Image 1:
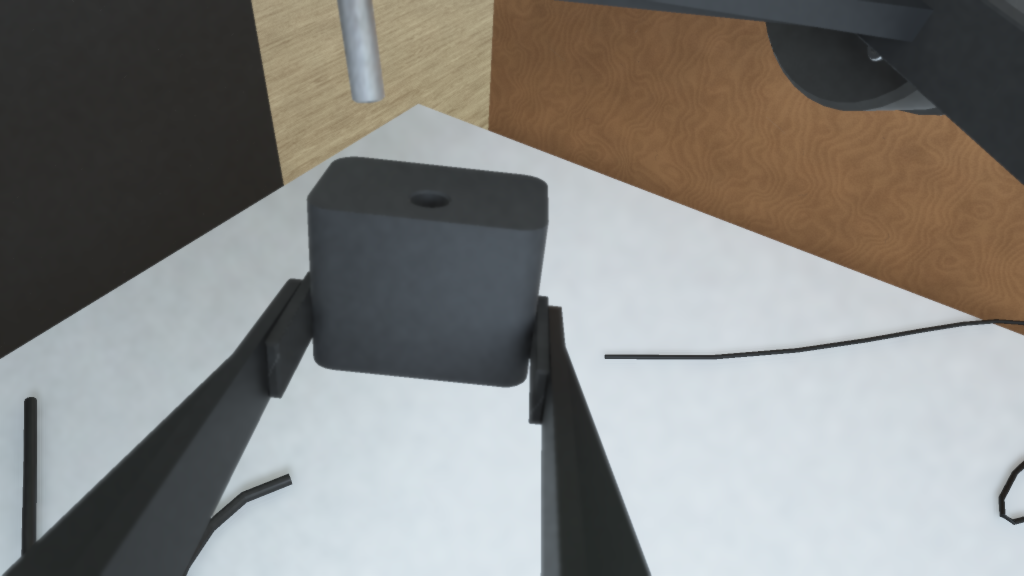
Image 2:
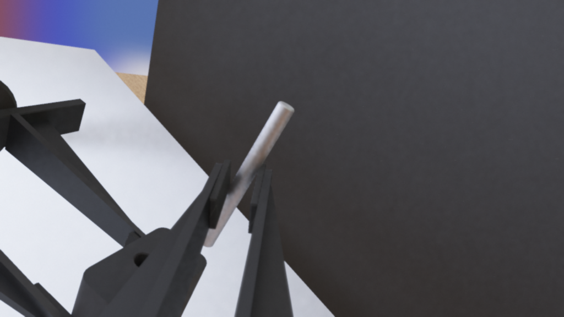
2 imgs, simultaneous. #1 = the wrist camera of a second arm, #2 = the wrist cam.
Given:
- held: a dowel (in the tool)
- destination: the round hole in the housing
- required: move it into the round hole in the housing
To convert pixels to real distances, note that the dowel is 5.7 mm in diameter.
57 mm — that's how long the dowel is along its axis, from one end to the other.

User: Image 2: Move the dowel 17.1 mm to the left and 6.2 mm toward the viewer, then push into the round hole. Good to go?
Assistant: No. Swing the dowel's back end 5° to the left and 7° toward the viewer, pivoting on its leading end. Then make that move, and push it straight in.
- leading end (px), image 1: [368, 99]
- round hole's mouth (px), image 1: [429, 198]
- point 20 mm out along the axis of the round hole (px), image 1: [435, 79]
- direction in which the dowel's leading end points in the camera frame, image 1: [0.05, 0.88, 0.47]
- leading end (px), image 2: [205, 242]
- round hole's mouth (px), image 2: [143, 260]
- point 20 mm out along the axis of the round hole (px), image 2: [160, 218]
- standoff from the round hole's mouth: 11.9 mm
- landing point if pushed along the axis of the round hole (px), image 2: [194, 265]
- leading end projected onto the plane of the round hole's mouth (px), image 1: [368, 163]
